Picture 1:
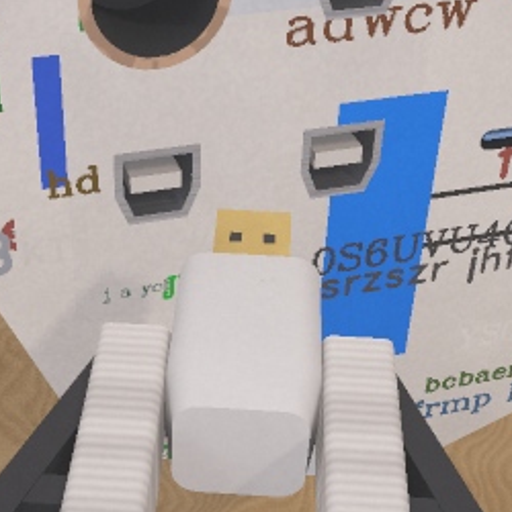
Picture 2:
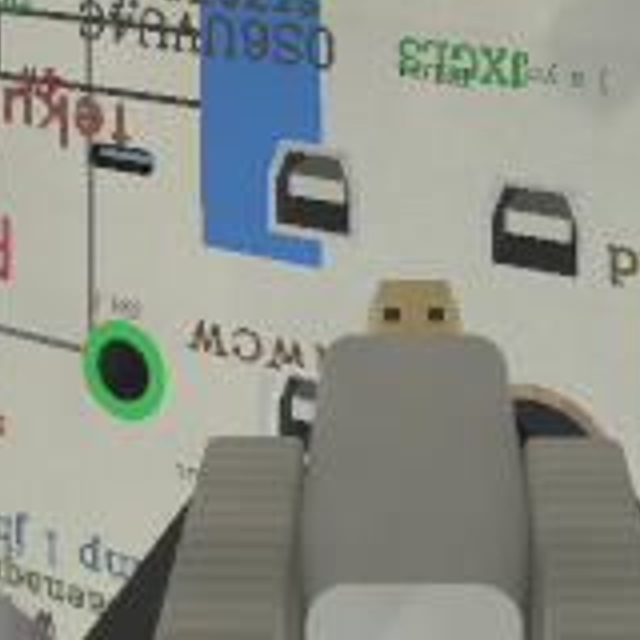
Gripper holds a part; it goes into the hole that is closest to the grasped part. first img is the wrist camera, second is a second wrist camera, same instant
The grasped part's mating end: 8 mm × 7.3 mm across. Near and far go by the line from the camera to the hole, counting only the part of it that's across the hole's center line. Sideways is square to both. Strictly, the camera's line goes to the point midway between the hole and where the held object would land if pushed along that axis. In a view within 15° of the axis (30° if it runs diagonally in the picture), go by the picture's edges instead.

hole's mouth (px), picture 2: (534, 229)

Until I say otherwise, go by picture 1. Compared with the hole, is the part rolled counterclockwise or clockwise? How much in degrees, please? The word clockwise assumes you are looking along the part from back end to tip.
clockwise, 0.4°
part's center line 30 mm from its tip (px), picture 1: (241, 415)
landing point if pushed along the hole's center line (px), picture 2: (470, 234)
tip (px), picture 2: (413, 319)
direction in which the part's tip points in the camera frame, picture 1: [0.06, -0.63, 0.77]
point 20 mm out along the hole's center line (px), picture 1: (205, 277)

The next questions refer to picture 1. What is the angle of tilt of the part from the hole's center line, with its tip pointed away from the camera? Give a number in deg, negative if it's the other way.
9.3
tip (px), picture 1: (252, 237)

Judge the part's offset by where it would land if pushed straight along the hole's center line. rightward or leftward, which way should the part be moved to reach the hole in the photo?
leftward

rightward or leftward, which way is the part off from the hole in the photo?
rightward
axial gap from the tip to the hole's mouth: 16.1 mm
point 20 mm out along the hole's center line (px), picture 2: (473, 342)
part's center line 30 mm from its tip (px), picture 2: (414, 604)
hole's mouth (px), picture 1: (157, 185)
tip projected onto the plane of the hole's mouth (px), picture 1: (210, 167)

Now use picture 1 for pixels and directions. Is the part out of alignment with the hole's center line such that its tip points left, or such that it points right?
right

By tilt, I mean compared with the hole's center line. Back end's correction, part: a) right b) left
a
